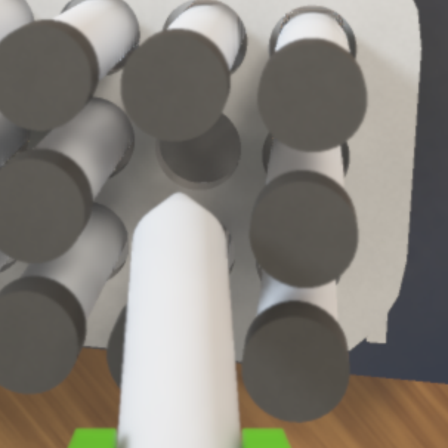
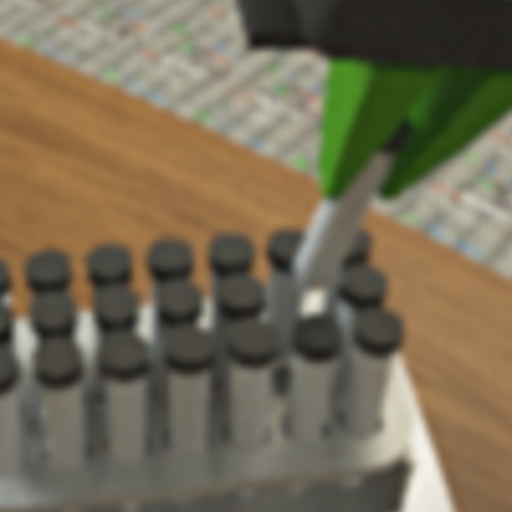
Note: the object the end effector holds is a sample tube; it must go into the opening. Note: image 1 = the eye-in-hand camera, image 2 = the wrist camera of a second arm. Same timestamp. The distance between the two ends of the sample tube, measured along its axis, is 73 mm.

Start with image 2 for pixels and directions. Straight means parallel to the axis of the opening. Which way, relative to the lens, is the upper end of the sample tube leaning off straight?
Toward the lens

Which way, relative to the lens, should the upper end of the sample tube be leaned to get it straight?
Away from the lens

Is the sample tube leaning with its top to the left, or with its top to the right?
Top to the right

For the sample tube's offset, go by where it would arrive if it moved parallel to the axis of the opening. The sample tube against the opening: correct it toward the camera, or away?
toward the camera
